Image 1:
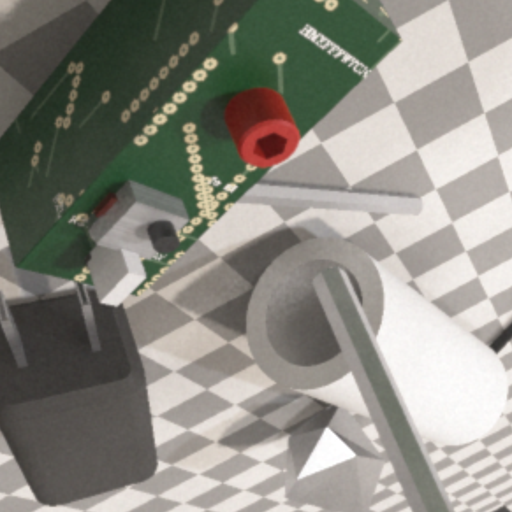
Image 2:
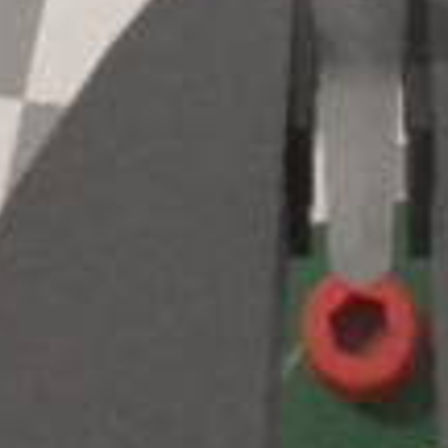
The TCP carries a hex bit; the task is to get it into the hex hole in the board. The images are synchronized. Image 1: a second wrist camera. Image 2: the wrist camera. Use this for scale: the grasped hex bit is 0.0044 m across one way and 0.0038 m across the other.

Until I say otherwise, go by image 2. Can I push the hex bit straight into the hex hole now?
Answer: No. Turn the hex bit 13.9° counterclockwise, as seen from its tail end. Then push it straight in.
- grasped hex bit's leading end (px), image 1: (328, 275)
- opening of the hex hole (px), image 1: (270, 146)
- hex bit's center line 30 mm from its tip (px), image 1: (423, 488)
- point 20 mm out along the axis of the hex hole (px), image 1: (322, 263)
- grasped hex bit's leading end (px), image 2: (360, 252)
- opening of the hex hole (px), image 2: (359, 325)
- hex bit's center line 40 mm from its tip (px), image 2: (360, 42)
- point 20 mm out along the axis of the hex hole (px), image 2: (359, 261)
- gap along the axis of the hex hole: 22.0 mm
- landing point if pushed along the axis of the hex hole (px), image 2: (360, 324)
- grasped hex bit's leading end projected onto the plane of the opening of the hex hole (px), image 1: (270, 146)
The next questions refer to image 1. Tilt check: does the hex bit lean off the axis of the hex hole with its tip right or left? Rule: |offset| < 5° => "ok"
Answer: ok
